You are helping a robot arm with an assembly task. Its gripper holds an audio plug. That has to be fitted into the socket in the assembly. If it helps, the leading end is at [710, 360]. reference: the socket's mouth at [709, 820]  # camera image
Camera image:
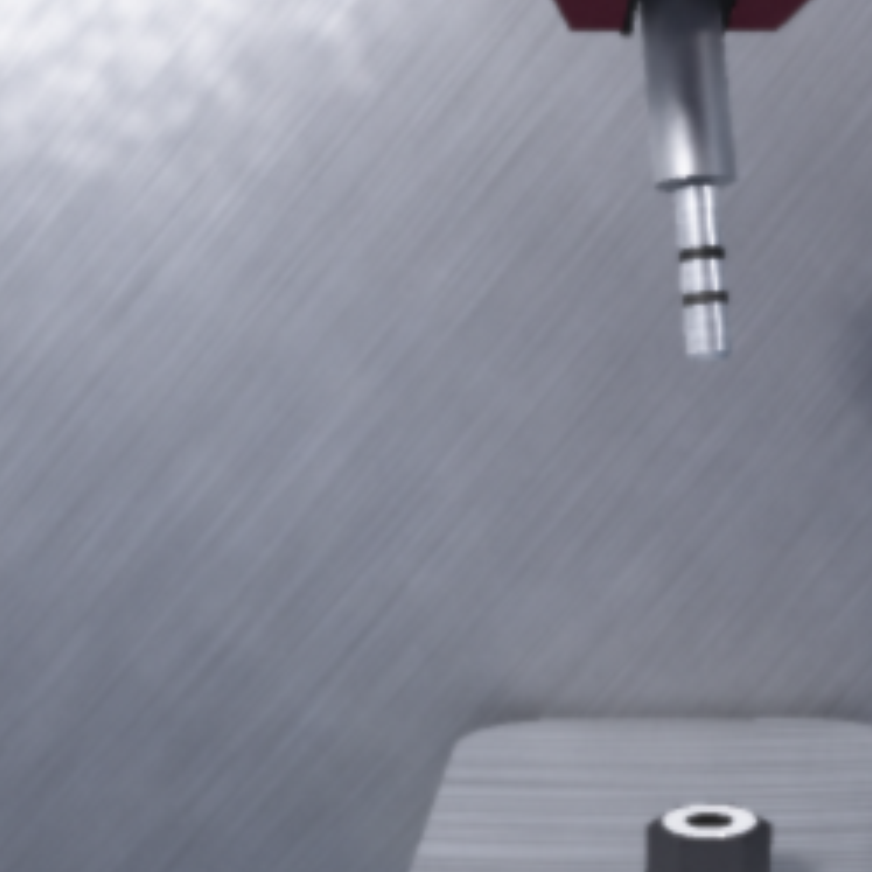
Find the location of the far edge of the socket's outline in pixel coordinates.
[709, 812]
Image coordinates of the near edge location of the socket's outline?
[709, 829]
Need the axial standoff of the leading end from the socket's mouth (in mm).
38 mm
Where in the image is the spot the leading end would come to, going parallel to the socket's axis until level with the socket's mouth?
[703, 820]
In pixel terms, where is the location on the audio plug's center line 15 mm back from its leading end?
[694, 171]
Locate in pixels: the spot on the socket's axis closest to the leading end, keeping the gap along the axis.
[716, 360]
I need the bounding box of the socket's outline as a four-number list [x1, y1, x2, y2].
[684, 812, 734, 829]
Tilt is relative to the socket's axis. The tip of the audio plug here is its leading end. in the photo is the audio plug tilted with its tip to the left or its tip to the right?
right
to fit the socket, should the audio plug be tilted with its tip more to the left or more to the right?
left
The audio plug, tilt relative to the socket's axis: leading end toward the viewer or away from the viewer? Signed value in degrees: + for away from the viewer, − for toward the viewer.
-10
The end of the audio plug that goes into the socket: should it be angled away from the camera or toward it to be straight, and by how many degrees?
Away from the camera, 10°
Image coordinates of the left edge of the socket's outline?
[684, 820]
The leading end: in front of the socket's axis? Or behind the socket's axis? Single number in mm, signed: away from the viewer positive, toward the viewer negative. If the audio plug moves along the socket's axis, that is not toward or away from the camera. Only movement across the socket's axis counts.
0
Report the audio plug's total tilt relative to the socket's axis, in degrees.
11°
